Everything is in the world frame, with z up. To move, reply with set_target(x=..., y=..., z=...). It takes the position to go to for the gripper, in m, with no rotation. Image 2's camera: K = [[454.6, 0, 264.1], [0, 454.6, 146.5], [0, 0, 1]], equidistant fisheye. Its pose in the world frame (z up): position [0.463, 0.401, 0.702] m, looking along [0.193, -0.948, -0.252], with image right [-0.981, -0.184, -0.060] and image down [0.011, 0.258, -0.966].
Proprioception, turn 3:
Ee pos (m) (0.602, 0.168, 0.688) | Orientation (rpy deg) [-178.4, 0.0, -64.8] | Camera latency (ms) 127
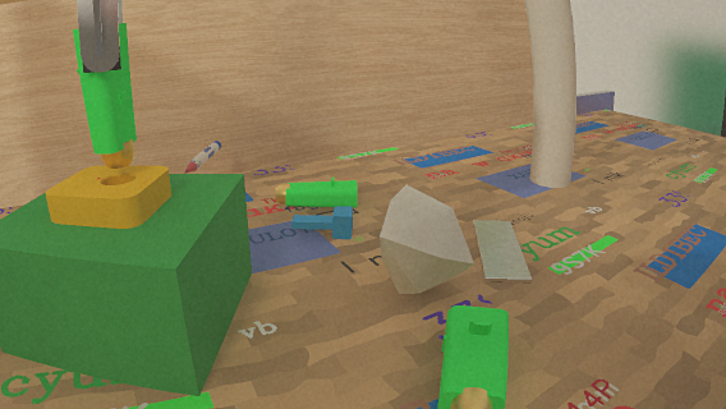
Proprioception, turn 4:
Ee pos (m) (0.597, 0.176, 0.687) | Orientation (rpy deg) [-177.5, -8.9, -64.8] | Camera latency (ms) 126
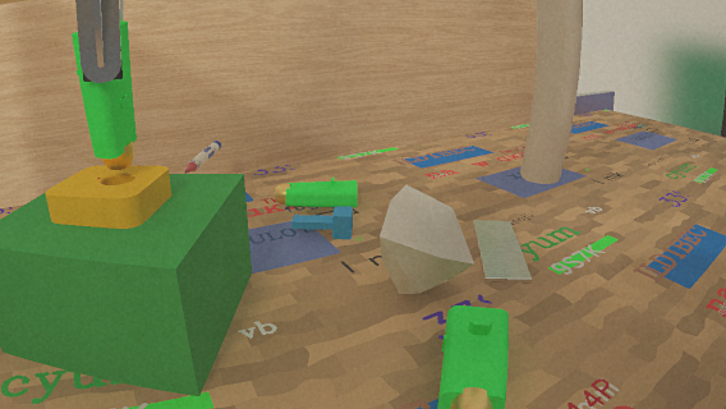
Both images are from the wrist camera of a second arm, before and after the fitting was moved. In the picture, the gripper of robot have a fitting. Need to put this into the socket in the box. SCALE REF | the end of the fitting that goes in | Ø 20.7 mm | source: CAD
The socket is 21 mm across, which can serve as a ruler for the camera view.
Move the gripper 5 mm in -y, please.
set_target(x=0.597, y=0.171, z=0.687)
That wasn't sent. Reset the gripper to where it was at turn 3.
set_target(x=0.602, y=0.168, z=0.688)
